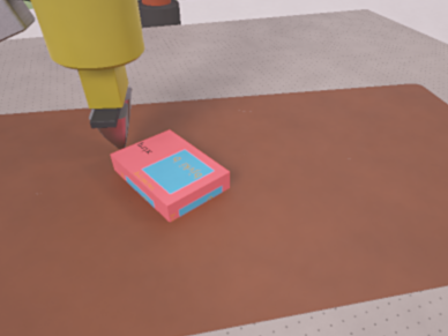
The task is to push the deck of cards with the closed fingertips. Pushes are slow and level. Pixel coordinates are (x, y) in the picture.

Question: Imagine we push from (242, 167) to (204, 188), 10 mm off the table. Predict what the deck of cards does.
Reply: It slides, and turns clockwise by about 25° (seen from above).
